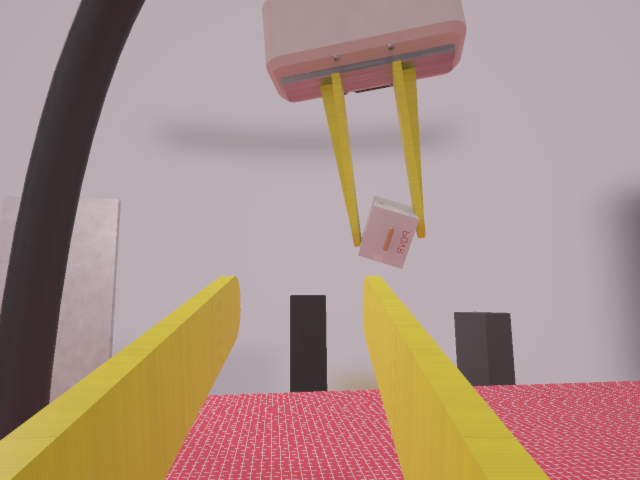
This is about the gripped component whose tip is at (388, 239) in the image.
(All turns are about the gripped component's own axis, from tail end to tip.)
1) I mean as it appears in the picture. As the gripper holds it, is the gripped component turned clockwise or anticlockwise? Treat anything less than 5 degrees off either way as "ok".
clockwise
